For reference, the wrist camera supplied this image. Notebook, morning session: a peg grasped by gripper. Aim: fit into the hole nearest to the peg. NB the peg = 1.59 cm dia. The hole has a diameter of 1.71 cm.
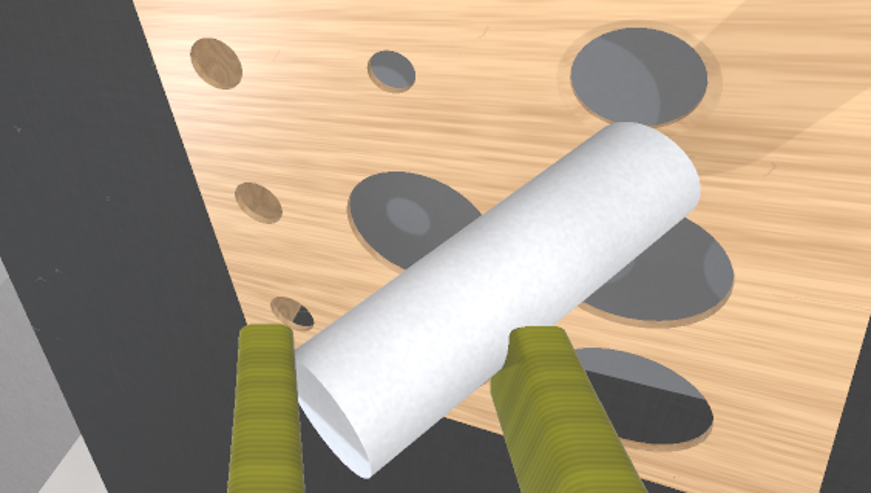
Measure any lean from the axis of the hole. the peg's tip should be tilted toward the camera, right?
no

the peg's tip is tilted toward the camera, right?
yes

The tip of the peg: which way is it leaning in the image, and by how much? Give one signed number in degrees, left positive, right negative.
-27°

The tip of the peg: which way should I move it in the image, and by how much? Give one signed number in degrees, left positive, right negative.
27°

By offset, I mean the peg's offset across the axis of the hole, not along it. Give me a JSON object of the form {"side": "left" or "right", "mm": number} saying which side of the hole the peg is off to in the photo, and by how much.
{"side": "right", "mm": 3.2}

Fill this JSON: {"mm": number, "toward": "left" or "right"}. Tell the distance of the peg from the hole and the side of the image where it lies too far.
{"mm": 3.2, "toward": "right"}

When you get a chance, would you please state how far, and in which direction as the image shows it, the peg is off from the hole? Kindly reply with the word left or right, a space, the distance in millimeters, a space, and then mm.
right 3.2 mm

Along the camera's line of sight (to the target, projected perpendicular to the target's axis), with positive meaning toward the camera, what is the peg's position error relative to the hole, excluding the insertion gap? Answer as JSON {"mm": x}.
{"mm": -10.9}
